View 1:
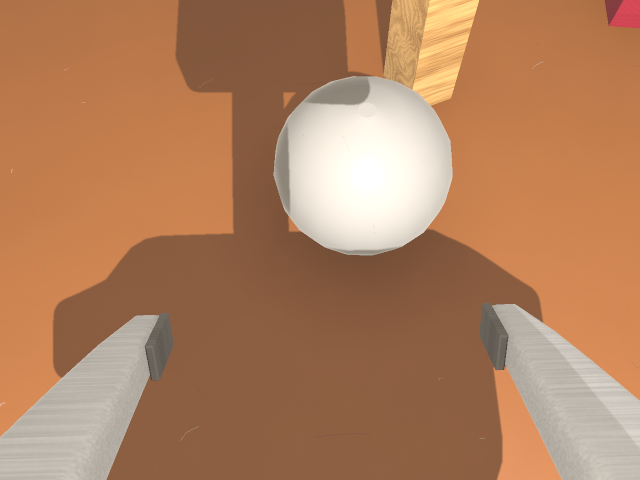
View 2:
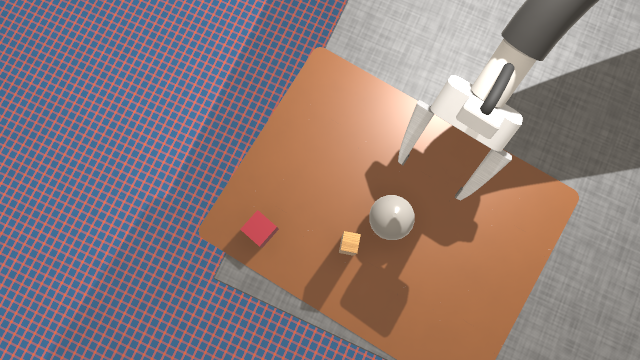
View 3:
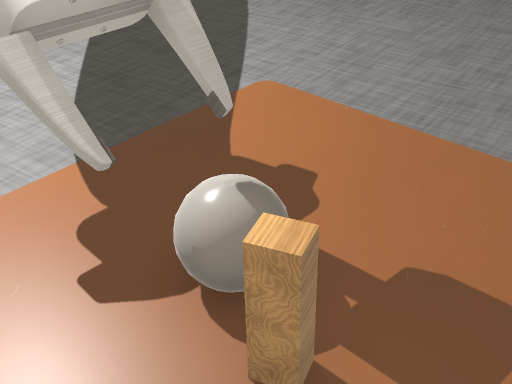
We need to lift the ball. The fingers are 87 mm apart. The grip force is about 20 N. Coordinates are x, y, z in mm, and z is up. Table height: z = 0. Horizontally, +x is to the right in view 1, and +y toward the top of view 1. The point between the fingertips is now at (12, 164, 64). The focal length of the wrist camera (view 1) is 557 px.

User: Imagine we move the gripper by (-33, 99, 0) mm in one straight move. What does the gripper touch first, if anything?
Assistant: The ball
